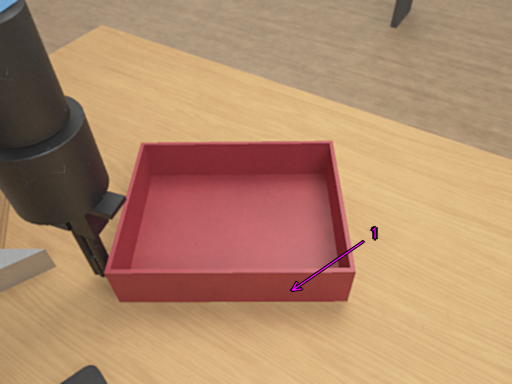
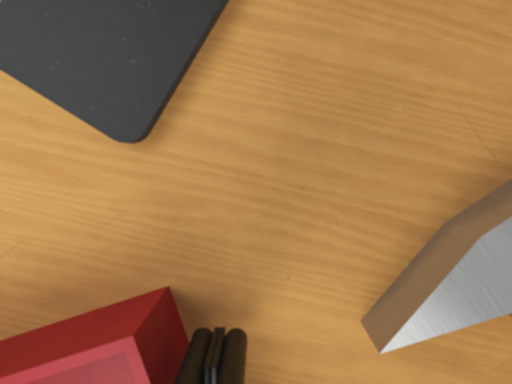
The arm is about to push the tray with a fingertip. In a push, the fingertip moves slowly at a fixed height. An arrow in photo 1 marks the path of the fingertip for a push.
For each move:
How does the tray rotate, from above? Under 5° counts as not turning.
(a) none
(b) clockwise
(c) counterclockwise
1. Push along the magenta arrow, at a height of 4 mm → b
